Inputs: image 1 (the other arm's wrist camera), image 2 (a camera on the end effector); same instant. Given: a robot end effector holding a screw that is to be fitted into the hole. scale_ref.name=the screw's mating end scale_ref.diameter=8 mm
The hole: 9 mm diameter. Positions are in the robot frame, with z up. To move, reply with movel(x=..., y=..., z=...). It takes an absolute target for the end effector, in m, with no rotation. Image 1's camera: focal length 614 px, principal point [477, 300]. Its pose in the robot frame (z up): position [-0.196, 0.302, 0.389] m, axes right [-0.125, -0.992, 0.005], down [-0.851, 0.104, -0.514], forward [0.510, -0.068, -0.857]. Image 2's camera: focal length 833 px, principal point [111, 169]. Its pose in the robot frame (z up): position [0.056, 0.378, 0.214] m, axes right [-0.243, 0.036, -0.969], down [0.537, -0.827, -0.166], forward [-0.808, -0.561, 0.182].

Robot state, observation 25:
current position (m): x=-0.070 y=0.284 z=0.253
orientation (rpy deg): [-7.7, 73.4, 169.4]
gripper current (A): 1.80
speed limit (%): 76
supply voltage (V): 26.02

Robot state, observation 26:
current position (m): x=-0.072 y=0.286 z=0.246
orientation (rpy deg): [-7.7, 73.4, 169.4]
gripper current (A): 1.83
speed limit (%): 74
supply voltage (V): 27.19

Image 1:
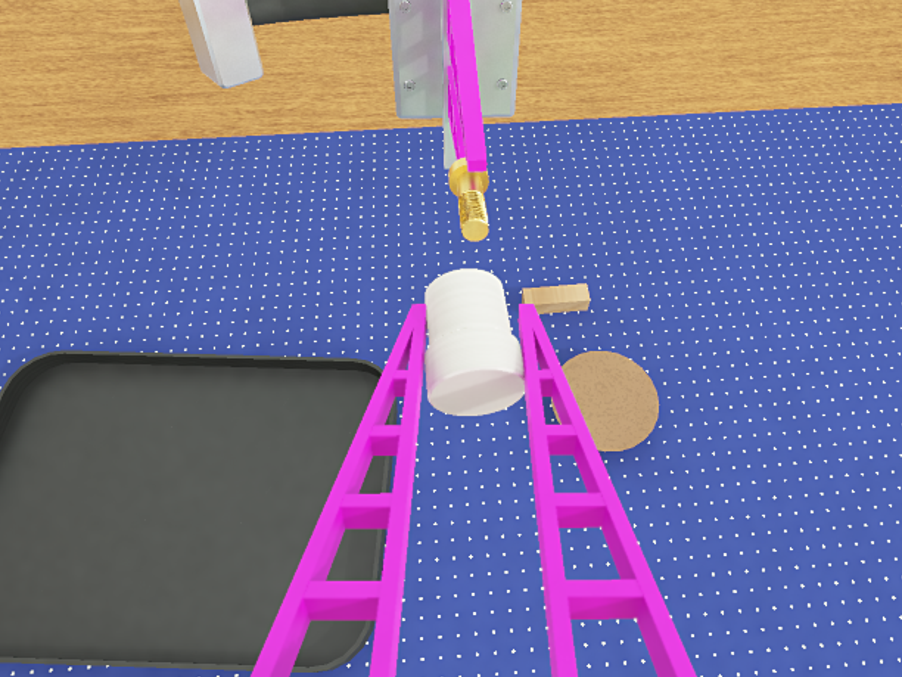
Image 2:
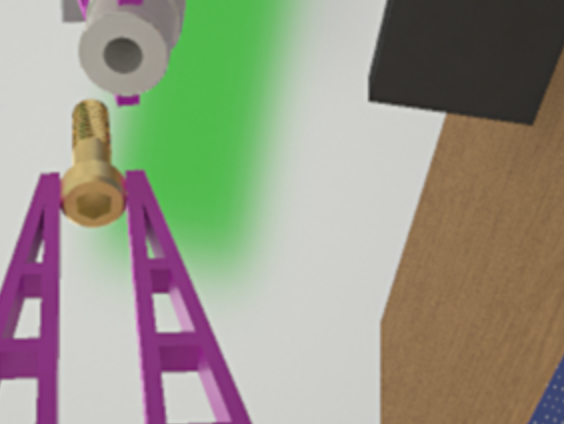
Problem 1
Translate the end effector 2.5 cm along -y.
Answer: movel(x=-0.072, y=0.261, z=0.246)
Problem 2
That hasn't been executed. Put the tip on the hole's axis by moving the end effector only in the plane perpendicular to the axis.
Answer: movel(x=-0.072, y=0.291, z=0.242)
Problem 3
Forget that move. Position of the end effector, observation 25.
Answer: x=-0.070 y=0.284 z=0.253
